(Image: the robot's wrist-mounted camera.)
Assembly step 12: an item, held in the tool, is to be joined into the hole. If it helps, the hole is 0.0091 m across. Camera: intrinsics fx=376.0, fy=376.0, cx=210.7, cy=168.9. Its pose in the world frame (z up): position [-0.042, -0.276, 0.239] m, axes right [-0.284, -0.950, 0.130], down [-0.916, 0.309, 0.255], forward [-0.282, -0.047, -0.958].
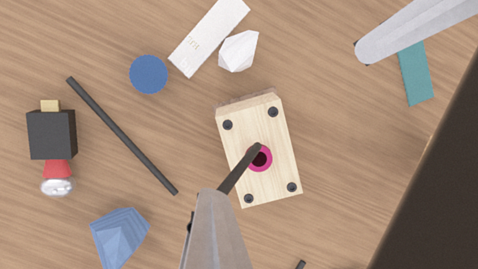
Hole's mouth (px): (258, 159)
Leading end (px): (257, 146)
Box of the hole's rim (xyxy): [250, 151, 267, 166]
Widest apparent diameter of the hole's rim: 17 px
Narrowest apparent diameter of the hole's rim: 16 px
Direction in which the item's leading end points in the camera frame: [0.31, -0.31, 0.90]
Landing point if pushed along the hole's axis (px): (256, 143)
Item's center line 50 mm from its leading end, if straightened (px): (267, 176)
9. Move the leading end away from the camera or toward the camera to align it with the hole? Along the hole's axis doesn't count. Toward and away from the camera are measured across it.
Away
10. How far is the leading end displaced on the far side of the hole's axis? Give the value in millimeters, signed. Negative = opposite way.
-8.6
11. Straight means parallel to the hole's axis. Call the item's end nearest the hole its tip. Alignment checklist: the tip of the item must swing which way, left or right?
left
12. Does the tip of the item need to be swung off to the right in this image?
No.
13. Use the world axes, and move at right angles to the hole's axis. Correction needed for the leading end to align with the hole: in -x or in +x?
-x
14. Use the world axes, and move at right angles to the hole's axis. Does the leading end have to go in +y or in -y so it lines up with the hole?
+y
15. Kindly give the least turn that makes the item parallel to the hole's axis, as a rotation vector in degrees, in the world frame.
[16, -3, 1]
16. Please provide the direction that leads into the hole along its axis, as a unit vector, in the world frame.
[0.00, -0.17, -0.99]
